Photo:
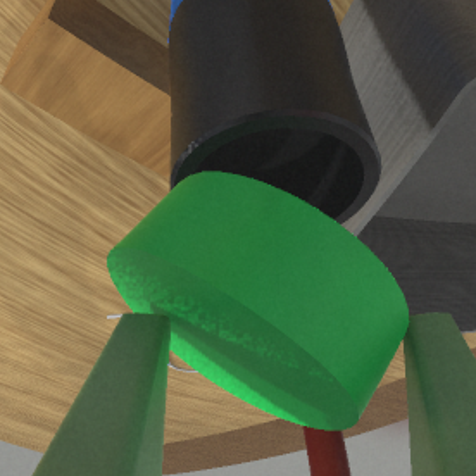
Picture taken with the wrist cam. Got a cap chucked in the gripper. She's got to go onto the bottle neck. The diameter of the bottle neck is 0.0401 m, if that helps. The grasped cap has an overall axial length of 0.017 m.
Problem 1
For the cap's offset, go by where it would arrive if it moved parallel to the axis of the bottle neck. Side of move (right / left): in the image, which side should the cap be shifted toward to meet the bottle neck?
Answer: Right
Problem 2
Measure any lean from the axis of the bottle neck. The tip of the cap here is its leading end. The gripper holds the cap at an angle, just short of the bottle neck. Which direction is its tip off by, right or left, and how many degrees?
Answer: Right, 38 degrees
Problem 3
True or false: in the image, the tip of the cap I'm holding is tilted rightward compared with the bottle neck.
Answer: True
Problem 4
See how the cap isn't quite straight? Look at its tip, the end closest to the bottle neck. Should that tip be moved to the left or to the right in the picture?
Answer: Left
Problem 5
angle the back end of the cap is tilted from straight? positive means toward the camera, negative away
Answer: +5°
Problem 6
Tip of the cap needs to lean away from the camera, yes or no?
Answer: No
